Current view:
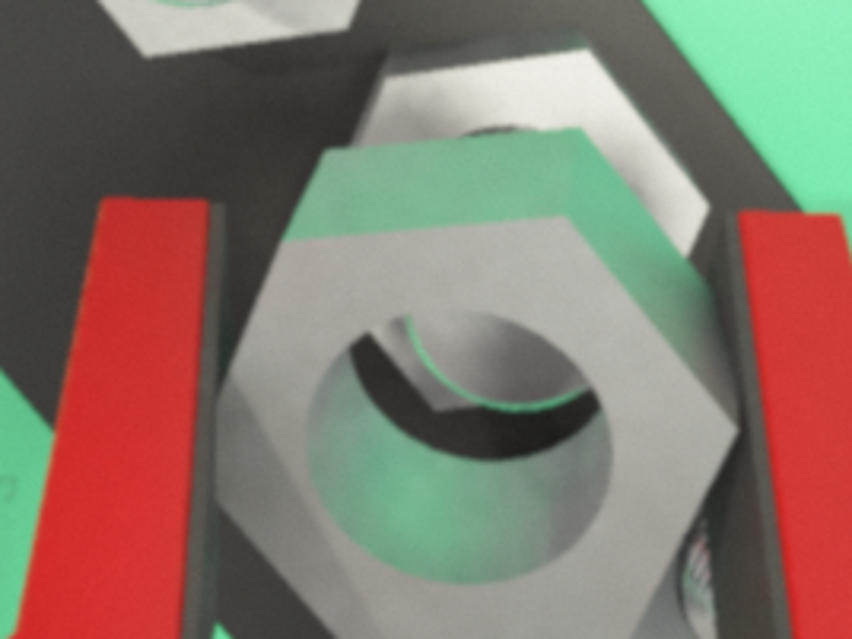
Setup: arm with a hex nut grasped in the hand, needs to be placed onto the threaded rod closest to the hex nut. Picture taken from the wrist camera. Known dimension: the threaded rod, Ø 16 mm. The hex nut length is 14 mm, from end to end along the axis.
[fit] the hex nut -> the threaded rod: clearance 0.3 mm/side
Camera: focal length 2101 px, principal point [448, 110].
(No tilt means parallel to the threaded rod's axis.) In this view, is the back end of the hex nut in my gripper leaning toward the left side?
Yes

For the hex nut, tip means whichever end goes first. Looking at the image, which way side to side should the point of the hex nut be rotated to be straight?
Left

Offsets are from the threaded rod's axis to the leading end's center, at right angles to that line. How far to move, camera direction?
2.0 mm away from the camera.

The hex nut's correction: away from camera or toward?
Away from the camera.

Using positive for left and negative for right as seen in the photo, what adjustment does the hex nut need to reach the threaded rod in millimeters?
-2.5 mm

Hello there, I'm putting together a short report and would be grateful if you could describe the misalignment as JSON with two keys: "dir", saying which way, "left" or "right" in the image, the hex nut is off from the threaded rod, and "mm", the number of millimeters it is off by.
{"dir": "left", "mm": 2.5}

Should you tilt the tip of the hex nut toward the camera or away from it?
away

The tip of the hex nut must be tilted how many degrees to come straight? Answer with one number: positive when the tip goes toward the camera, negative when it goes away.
-8°

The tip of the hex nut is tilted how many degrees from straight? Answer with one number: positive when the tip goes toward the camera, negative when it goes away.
+8°
